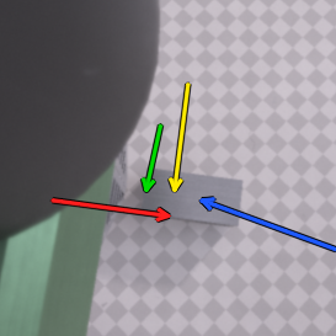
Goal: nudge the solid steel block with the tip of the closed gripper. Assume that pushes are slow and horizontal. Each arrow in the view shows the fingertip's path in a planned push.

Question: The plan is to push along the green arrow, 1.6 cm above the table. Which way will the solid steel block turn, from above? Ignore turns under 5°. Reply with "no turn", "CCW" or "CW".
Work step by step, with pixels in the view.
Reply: The push goes from (160, 125) to (146, 190).
In the view, it goes mostly down.
The center of mass is at (190, 198).
The push's line passes left of the center of mass.
Pushing down, left of the center of mass, turns it counterclockwise.
Answer: CCW
